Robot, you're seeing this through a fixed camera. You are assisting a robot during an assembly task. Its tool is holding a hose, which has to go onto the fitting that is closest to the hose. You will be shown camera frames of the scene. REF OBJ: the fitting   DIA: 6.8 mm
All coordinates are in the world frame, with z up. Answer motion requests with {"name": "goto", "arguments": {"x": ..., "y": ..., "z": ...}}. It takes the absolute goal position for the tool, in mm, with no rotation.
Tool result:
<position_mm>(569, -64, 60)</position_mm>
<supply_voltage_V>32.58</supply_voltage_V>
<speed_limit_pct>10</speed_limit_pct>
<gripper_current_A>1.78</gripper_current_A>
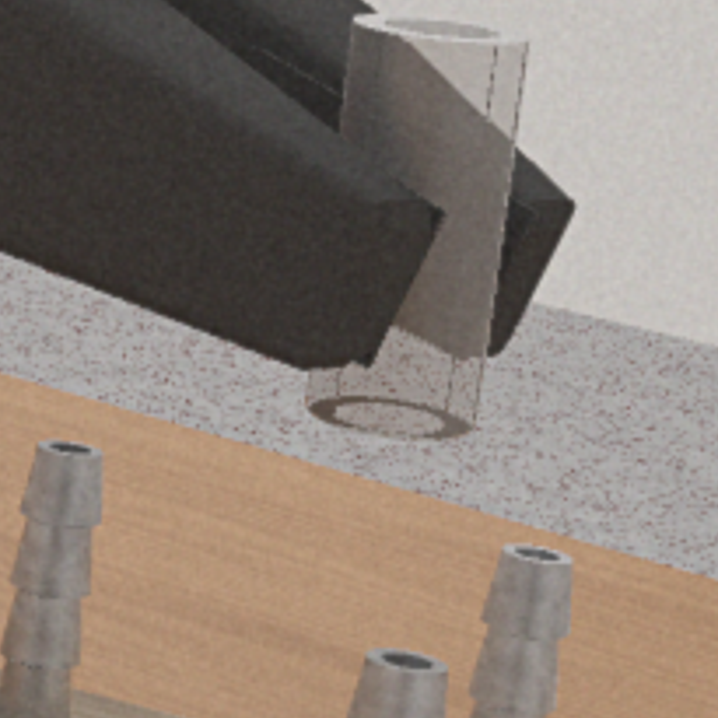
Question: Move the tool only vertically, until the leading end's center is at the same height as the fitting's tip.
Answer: {"name": "goto", "arguments": {"x": 569, "y": -64, "z": 45}}
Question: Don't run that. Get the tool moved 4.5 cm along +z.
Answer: {"name": "goto", "arguments": {"x": 569, "y": -64, "z": 105}}
